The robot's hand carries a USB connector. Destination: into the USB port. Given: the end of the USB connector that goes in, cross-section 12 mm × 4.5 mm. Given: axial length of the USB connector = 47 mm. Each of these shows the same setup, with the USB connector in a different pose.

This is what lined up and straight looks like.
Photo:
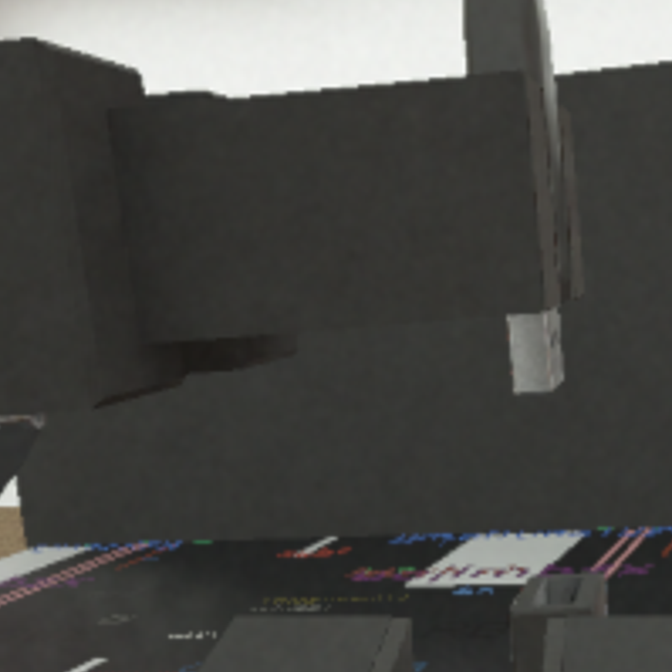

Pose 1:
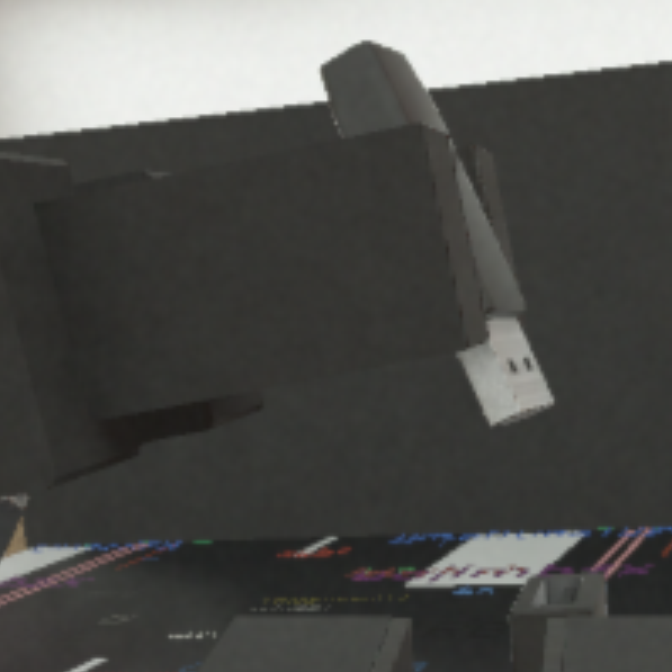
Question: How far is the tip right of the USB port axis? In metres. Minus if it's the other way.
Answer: -0.0022

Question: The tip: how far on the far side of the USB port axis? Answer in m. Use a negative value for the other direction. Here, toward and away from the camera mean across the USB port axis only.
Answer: 0.0028

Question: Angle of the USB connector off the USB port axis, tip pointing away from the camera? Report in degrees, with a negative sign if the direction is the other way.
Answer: -10

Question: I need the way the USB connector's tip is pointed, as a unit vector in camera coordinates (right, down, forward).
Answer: [0.41, 0.91, 0.03]

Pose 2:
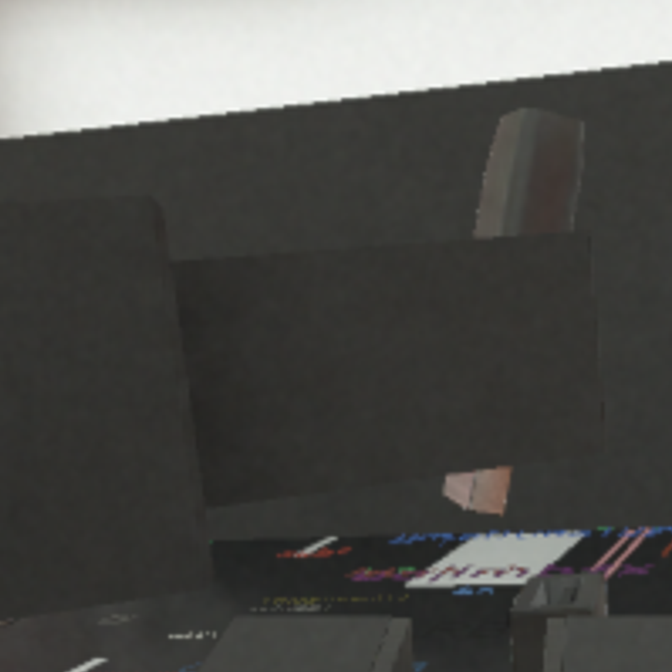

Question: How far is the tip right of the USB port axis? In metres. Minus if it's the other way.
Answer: -0.0094

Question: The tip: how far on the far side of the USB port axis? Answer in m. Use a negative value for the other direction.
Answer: 0.0022

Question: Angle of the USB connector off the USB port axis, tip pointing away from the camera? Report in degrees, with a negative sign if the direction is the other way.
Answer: -3

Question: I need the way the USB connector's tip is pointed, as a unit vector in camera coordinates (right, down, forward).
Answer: [-0.19, 0.98, 0.10]

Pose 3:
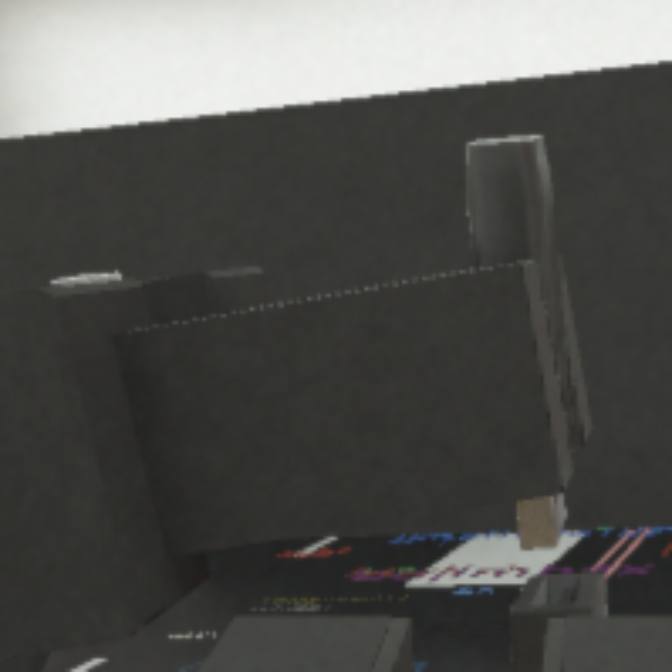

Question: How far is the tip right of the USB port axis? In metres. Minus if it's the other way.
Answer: -0.0011

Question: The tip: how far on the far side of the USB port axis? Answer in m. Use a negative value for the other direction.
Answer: 0.0018

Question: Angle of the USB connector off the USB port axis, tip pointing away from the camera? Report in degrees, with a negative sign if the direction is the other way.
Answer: 7

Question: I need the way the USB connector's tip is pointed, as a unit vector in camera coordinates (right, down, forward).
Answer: [0.08, 0.95, 0.31]

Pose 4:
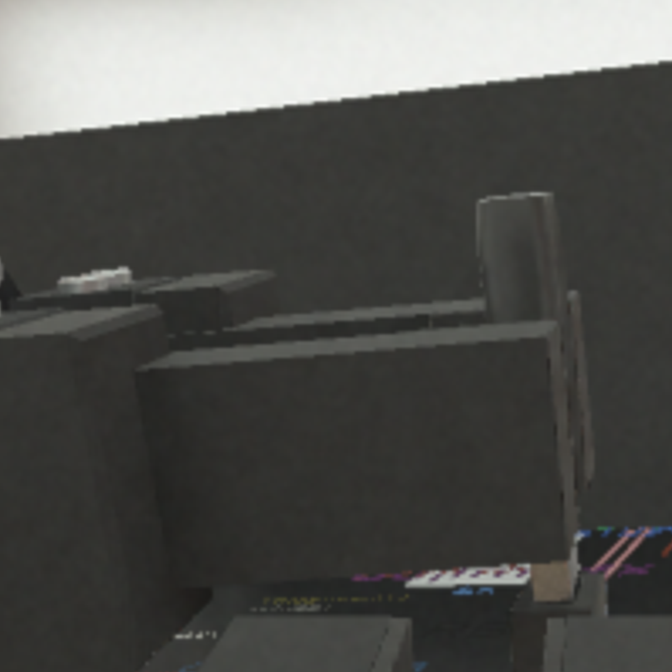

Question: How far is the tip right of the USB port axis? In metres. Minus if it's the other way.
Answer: -0.0001

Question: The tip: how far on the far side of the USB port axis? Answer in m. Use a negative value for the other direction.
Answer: 0.0000

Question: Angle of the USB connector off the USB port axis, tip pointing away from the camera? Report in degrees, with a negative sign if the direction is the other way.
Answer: 4

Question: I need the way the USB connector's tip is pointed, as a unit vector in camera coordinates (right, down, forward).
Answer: [0.09, 0.96, 0.26]

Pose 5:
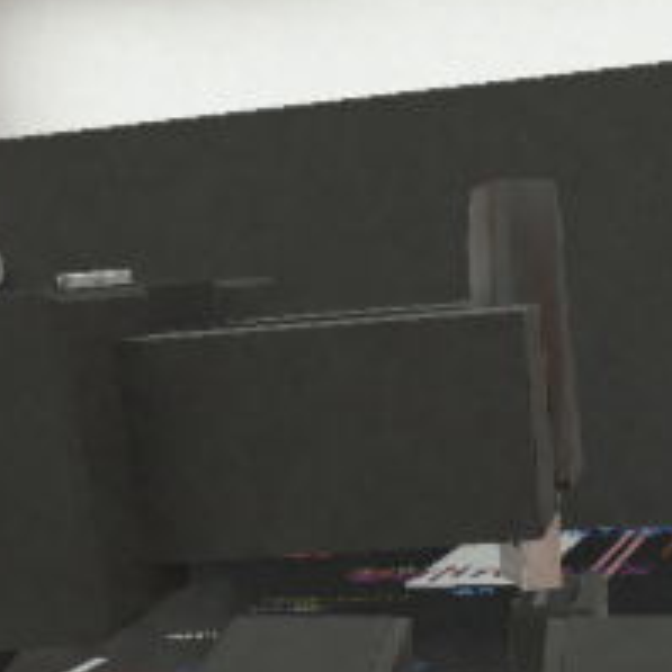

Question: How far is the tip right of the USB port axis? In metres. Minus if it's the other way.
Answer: -0.0033

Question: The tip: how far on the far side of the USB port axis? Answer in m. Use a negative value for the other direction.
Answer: -0.0025

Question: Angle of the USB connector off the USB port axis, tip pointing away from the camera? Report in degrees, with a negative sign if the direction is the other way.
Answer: -4

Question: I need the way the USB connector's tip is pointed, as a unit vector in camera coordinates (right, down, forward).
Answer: [0.04, 0.99, 0.12]
